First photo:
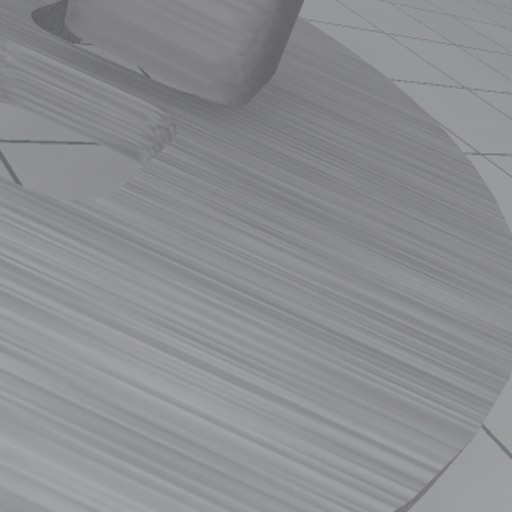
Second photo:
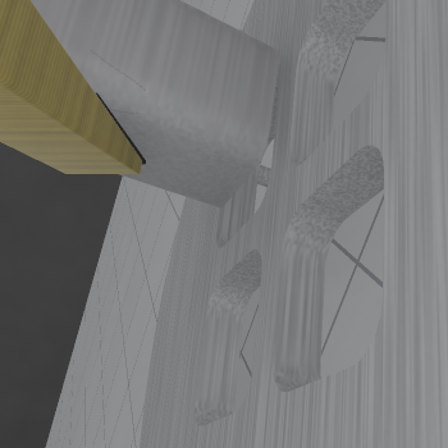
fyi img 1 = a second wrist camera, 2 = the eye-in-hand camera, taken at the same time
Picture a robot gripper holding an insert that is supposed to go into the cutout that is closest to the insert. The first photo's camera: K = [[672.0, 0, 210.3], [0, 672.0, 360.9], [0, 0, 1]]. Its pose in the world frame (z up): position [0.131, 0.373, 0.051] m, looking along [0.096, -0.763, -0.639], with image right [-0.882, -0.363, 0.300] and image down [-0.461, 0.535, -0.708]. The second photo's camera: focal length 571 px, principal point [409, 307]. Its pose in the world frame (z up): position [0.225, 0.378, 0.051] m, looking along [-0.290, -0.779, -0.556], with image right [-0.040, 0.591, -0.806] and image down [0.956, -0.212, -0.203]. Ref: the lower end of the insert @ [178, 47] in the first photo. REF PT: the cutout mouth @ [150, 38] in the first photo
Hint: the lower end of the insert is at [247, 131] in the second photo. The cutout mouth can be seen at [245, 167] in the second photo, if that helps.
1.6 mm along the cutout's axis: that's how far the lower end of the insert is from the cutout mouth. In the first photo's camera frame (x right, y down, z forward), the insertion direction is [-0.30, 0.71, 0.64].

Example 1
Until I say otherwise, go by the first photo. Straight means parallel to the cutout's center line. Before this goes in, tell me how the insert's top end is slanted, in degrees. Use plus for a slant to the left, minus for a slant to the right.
-2°

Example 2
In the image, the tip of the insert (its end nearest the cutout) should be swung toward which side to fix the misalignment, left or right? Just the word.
right

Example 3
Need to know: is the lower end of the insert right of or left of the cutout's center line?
right

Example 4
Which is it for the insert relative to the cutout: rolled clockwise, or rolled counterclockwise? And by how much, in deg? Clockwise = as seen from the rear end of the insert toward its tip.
0°

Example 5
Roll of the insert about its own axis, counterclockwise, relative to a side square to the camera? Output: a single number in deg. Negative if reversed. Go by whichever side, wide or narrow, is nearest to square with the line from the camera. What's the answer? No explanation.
-15

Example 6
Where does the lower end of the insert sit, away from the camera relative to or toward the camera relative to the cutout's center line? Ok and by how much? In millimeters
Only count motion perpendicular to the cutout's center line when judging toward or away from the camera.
5.2 mm toward

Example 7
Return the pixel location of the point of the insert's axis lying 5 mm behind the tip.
[189, 9]

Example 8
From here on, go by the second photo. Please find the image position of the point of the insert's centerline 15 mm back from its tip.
[164, 97]

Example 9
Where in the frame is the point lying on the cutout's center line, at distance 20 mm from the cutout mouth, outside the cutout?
[133, 128]

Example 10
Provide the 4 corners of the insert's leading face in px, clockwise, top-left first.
[282, 38], [266, 154], [215, 216], [232, 113]

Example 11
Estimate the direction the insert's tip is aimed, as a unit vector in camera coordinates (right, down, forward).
[0.81, 0.23, 0.54]

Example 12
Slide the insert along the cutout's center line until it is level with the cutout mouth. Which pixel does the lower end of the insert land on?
[255, 134]

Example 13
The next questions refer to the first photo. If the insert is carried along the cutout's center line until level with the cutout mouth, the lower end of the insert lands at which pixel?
[174, 59]

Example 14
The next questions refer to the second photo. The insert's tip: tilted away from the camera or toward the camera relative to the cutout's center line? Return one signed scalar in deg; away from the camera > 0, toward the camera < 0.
-1

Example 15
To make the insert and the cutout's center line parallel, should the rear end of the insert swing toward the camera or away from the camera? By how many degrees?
1° toward
